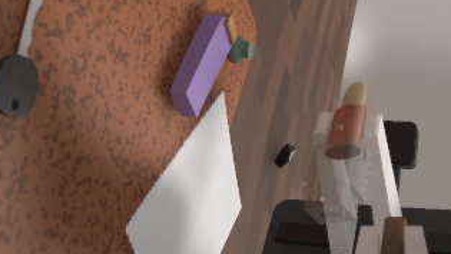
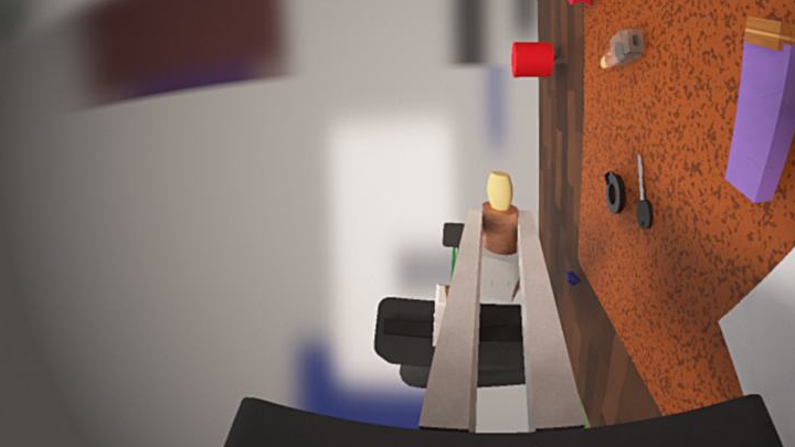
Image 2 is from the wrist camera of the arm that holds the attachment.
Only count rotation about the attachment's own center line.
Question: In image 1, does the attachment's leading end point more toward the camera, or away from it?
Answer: Toward

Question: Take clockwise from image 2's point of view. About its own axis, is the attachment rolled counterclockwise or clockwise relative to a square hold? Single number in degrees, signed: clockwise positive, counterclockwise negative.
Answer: 20

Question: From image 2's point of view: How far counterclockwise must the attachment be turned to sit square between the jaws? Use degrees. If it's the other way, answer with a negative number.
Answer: 20
